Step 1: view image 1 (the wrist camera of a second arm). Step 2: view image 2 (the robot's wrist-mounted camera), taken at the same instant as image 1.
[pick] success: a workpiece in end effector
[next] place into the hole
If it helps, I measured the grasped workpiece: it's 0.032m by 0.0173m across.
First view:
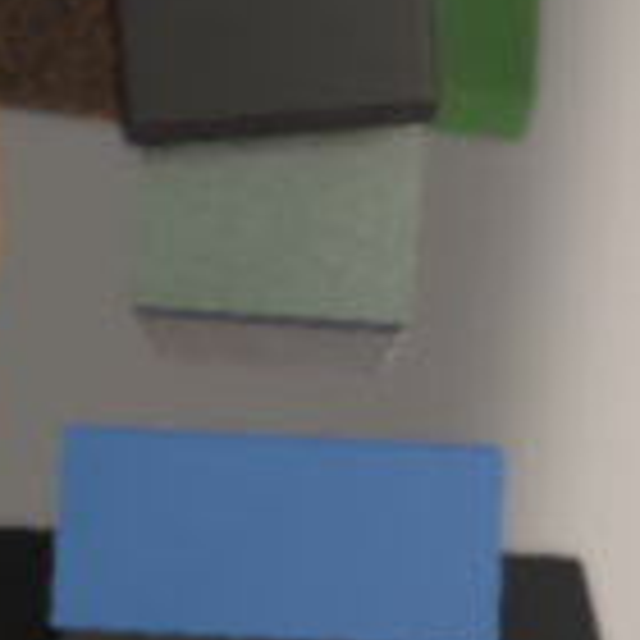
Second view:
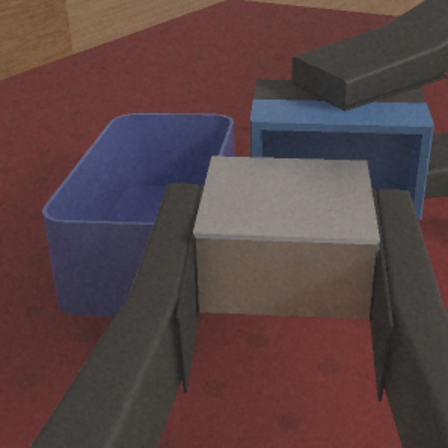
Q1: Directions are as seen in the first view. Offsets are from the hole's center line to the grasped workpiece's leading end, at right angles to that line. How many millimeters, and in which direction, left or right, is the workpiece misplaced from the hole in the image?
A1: 1.2 mm, left
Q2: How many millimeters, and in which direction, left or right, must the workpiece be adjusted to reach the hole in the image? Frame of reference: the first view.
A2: 1.2 mm, right
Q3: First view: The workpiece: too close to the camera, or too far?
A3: Too far
